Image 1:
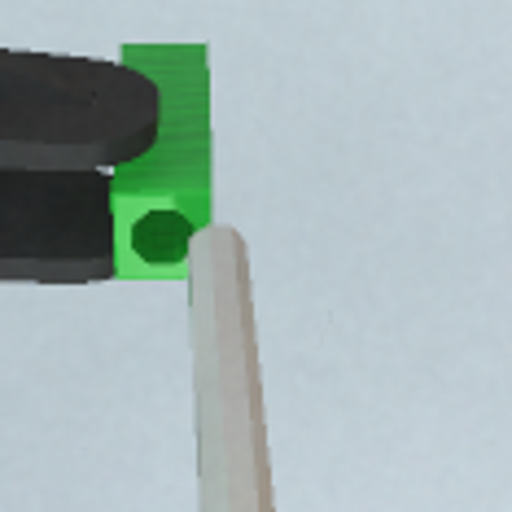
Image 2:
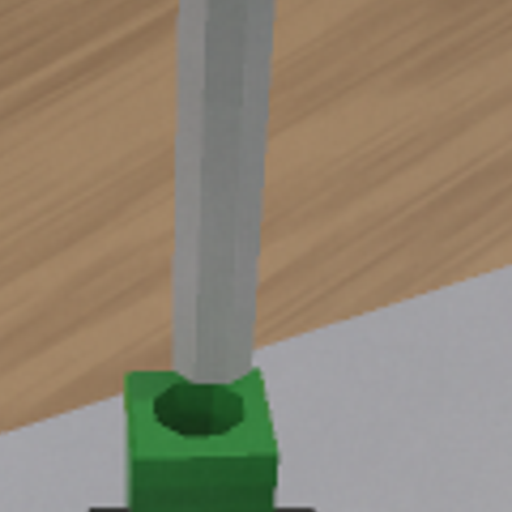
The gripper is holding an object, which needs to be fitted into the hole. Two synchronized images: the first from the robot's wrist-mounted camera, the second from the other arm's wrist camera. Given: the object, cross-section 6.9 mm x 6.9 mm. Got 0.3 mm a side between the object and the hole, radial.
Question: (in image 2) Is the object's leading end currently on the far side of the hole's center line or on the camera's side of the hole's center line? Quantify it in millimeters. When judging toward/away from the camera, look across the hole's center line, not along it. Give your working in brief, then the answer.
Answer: Image 2: tip at (211, 361), hole at (199, 408)
Image 1: tip at (216, 250), hole at (163, 238)
Let g be the gap along the axis, d the offset away from image 2's camera, and s the offset to the right in image 2
s ≈ 0.9 mm
In image 2 it looks 4.1 mm out along the axis: 0.8 g + 0.6 d = 4.1
In image 1 it looks 6.5 mm across the axis (right is positive): 1.0 d - 0.1 s = 6.5
Solving: g = 0.2 mm, d = 6.6 mm
Answer: 6.6 mm to the far side
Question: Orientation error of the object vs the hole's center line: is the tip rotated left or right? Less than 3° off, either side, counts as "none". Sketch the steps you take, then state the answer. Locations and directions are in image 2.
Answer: Tip at (211, 361)
30 mm back along its center line: (226, 14)
If it were straight, that would be at (227, 17)
The difference has a component of 1.5 px left
At about 13.81 px/mm, that's 1.5 / 13.81 = 0.1 mm
Its rear end leans asin(0.1 / 30) = 0° that way
Answer: none
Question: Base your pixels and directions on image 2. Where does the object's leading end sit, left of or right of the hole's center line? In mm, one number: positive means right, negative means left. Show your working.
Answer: Tip at (211, 361), hole at (199, 408)
Gap along the axis ≈ 0.2 mm
Pushed straight in, it lands at (211, 363)
Its miss has a component of 10.7 px right
Scale that way ≈ 11.71 px/mm
Offset = 10.7 / 11.71 = 0.9 mm
Answer: 0.9
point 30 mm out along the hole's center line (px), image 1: (161, 389)
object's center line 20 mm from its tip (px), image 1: (224, 347)
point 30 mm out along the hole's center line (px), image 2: (212, 58)
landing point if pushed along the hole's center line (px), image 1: (216, 249)
